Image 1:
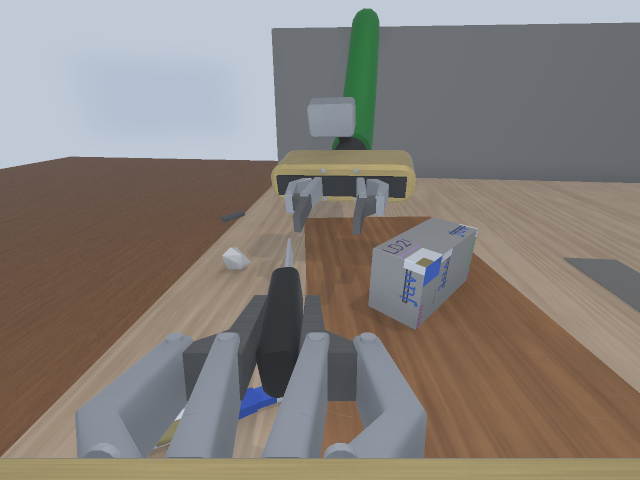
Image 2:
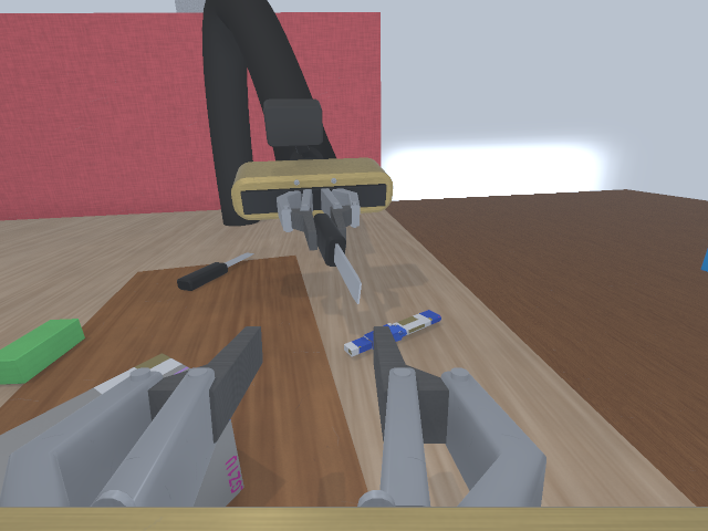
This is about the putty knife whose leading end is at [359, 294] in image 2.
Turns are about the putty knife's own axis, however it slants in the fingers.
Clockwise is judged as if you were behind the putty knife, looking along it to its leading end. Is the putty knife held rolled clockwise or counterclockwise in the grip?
Counterclockwise
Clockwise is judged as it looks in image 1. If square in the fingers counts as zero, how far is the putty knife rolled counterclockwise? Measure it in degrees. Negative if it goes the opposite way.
7
